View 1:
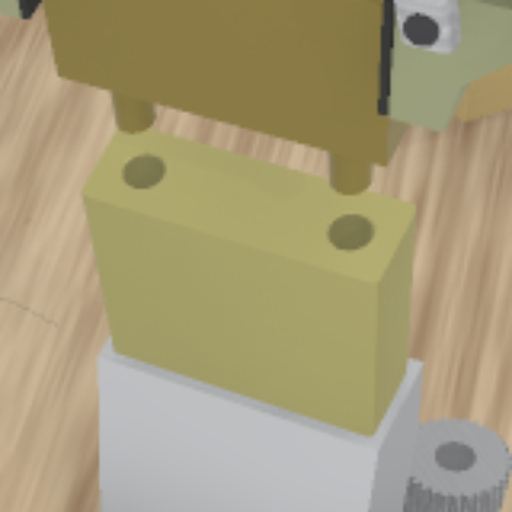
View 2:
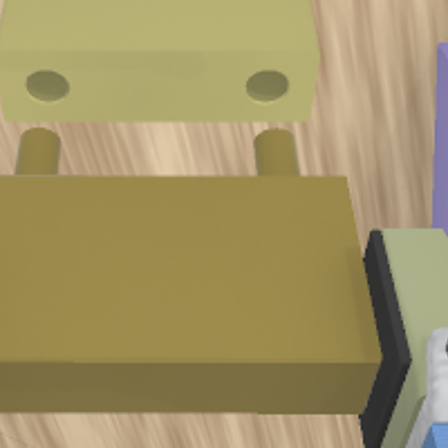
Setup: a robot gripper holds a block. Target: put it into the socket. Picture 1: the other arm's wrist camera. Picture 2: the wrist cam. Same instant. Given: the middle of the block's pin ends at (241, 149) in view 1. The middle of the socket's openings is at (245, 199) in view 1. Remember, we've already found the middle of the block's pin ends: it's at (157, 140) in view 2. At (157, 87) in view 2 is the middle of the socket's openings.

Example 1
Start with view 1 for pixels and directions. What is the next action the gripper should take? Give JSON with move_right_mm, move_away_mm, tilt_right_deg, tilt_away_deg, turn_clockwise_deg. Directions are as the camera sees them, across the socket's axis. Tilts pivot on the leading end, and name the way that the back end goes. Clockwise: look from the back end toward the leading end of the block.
{"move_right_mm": 0.0, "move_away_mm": 0.2, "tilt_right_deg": 0, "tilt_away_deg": 0, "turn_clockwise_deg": 0}

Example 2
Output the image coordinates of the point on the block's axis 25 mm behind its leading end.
(231, 25)

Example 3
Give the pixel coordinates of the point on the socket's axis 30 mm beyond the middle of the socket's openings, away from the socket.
(234, 60)

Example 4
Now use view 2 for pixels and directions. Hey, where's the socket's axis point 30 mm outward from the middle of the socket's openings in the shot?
(157, 232)

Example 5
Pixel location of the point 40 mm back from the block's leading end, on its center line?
(156, 373)

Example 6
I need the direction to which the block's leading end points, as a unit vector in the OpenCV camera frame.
[0.00, -0.71, 0.70]

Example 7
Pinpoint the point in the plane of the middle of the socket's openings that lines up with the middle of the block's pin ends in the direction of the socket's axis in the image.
(157, 88)

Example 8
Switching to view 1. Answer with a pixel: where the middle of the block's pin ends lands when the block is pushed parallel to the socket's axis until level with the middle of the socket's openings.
(244, 200)
